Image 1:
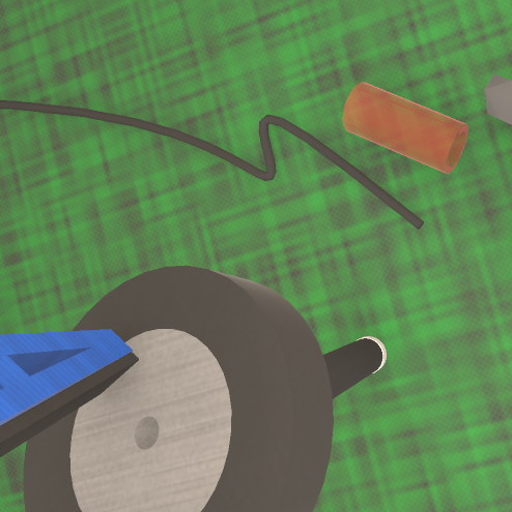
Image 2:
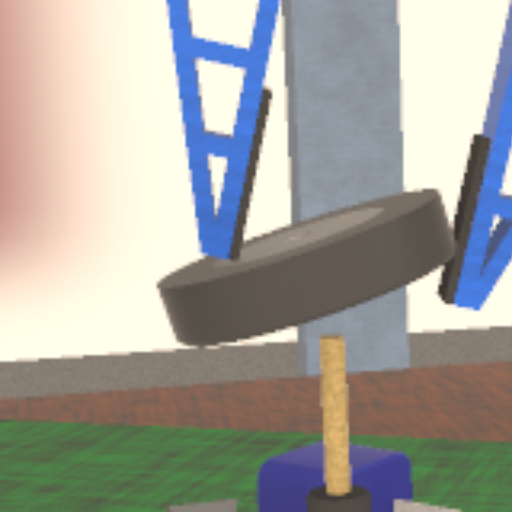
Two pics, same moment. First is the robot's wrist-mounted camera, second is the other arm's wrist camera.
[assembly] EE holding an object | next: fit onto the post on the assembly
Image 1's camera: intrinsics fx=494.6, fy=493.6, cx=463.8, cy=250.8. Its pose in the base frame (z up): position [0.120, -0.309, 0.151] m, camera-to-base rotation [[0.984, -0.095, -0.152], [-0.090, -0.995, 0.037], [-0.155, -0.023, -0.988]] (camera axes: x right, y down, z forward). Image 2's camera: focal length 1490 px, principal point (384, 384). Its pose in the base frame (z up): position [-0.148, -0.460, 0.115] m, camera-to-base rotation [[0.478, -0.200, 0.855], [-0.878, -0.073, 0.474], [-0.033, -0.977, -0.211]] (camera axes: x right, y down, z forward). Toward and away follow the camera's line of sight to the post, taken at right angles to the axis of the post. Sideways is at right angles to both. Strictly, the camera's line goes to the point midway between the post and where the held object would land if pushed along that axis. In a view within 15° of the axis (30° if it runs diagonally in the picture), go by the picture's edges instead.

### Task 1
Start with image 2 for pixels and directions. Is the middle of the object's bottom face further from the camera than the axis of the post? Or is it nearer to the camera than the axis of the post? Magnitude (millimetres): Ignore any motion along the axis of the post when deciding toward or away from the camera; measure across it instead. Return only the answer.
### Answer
1 mm further

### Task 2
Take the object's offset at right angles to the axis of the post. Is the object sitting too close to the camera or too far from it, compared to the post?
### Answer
Too far

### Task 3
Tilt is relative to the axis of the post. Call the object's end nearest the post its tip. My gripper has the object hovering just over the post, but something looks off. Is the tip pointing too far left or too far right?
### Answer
Too far right.

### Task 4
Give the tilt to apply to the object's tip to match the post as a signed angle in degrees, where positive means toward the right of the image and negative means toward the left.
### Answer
-16.0°

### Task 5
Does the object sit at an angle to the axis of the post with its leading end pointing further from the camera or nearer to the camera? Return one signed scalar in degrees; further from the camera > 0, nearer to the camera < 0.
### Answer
0.0
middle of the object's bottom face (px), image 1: (204, 426)
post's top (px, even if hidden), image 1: (232, 427)
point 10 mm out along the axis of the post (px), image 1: (192, 448)
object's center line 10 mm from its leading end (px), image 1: (149, 432)
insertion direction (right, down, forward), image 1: [0.15, 0.02, 0.99]
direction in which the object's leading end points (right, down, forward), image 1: [0.31, 0.24, 0.92]
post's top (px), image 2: (331, 335)
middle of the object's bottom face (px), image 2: (317, 295)
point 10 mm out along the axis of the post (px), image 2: (329, 276)
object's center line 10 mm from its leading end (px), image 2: (298, 239)
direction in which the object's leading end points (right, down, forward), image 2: [0.31, 0.93, 0.21]
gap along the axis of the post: 7 mm
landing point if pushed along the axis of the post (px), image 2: (319, 335)
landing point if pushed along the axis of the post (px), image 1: (229, 414)

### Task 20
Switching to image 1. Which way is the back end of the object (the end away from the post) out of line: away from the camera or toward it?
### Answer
Away from the camera
